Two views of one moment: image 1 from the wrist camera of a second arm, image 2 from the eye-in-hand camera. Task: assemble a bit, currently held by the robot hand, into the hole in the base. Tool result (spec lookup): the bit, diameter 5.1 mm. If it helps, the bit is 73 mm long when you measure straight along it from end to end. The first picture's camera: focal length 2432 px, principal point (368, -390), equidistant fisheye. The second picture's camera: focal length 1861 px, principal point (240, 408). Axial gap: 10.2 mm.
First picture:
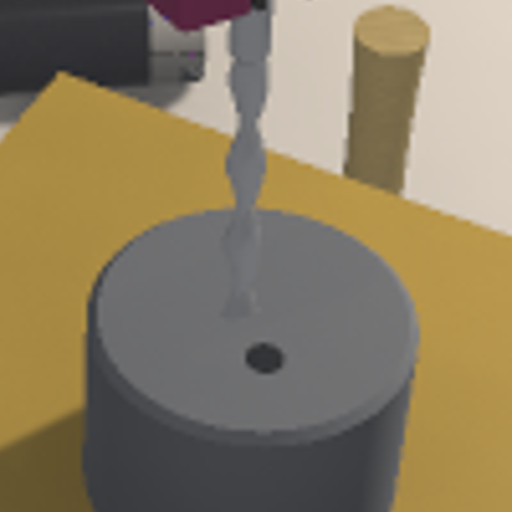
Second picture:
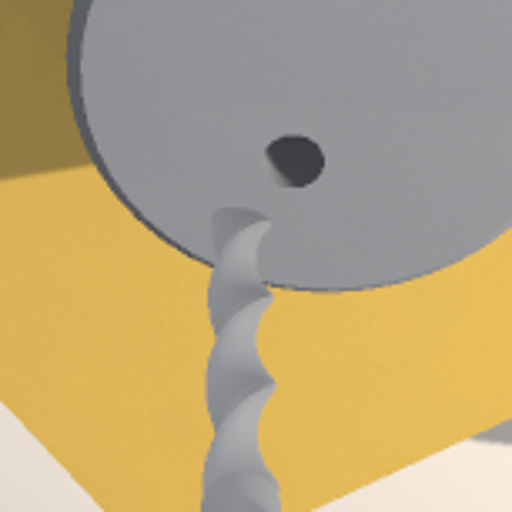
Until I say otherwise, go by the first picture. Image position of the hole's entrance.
(264, 358)

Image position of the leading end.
(239, 312)

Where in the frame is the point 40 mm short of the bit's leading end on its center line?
(249, 53)

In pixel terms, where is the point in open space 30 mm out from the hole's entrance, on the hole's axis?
(280, 193)

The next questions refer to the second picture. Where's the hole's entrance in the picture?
(293, 161)

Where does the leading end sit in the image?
(240, 219)

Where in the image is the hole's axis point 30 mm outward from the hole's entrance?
(288, 373)

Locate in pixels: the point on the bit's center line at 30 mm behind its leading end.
(240, 416)

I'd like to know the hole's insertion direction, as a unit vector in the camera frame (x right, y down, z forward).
[0.03, -0.63, 0.78]

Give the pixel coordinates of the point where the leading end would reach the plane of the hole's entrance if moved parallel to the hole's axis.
(244, 155)

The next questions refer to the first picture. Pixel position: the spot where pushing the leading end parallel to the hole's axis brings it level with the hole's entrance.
(235, 366)

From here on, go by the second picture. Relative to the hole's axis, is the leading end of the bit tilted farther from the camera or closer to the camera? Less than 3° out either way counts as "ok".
farther

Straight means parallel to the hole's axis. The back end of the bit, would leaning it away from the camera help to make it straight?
Yes

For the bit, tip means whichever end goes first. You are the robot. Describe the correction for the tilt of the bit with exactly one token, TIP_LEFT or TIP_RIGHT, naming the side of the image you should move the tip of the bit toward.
TIP_RIGHT

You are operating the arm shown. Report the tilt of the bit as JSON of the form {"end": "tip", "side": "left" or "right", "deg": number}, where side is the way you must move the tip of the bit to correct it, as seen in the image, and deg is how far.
{"end": "tip", "side": "right", "deg": 1.7}

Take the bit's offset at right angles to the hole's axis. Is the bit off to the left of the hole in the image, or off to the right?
It's off to the left.

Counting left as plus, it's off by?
4 mm
